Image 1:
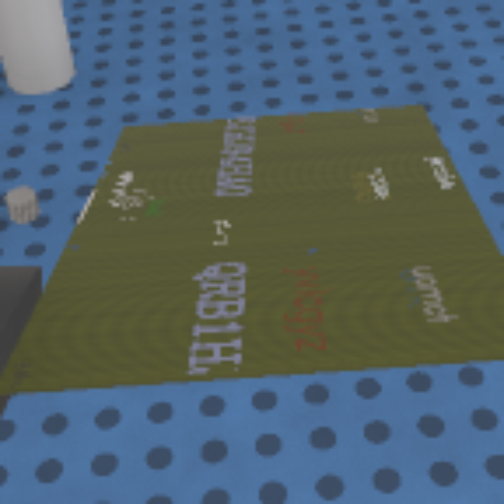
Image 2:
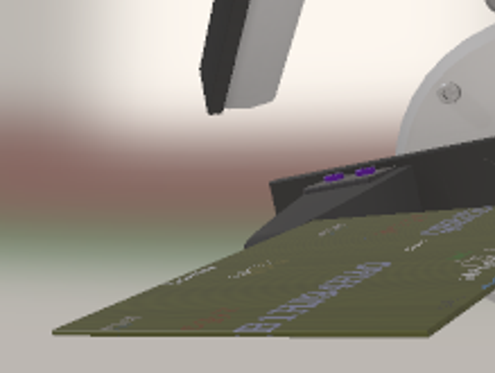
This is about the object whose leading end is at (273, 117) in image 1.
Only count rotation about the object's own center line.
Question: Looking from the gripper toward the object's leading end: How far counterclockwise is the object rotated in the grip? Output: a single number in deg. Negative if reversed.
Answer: 4
